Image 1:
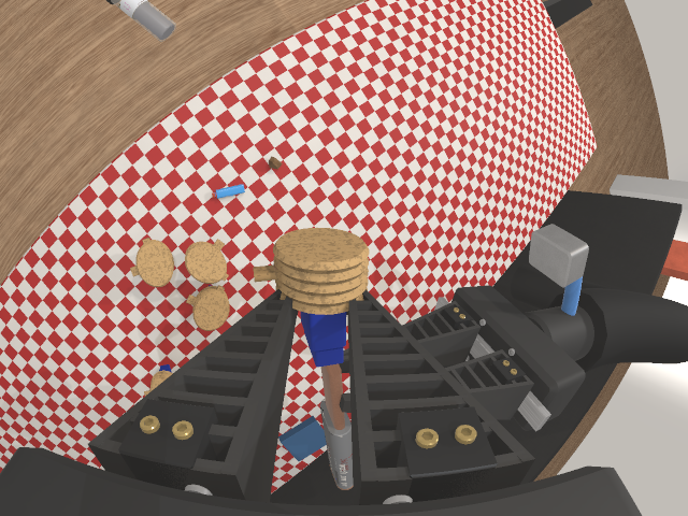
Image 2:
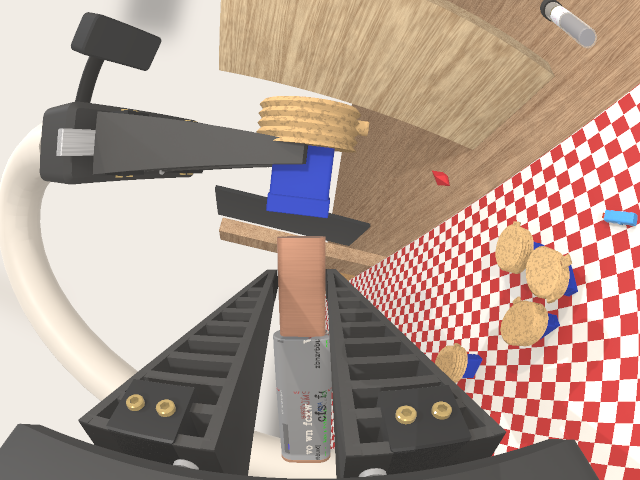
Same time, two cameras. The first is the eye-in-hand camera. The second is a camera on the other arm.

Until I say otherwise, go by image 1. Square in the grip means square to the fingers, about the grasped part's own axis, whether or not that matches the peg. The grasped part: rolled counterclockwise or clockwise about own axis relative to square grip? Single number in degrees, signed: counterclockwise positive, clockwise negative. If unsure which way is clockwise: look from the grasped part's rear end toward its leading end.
15

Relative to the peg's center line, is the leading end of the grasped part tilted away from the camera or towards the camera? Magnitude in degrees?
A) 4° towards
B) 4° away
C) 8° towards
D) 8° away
C

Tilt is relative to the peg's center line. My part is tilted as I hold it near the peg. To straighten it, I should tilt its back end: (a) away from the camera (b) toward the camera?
b

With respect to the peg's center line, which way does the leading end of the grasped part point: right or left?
Left

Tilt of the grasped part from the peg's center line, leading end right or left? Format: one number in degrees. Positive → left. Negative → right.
4

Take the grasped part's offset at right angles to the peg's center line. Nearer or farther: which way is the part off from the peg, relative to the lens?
Nearer

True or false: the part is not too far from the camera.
True
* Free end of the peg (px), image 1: [329, 359]
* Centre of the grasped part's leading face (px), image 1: [322, 347]
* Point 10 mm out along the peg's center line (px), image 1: [328, 345]
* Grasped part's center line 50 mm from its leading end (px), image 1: [320, 251]
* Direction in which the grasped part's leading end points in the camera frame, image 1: [0.00, 0.93, 0.37]
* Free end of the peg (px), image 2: [301, 237]
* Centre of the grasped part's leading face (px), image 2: [297, 212]
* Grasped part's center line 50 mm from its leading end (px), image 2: [309, 112]
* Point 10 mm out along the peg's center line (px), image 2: [300, 216]
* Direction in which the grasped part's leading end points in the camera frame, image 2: [-0.12, 0.96, 0.23]
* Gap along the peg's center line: 11.8 mm
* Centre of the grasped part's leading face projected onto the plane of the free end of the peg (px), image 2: [298, 236]
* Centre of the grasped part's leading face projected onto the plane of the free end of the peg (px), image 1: [324, 363]
